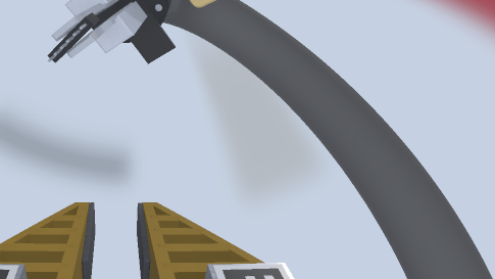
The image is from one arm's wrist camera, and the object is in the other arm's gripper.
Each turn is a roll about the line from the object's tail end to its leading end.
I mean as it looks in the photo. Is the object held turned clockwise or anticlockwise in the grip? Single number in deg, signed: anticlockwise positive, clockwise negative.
7

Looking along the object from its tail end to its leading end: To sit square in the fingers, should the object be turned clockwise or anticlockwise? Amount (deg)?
7° anticlockwise

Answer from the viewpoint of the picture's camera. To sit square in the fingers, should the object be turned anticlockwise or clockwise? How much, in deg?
7° clockwise

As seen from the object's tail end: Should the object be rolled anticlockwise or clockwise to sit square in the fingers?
Anticlockwise
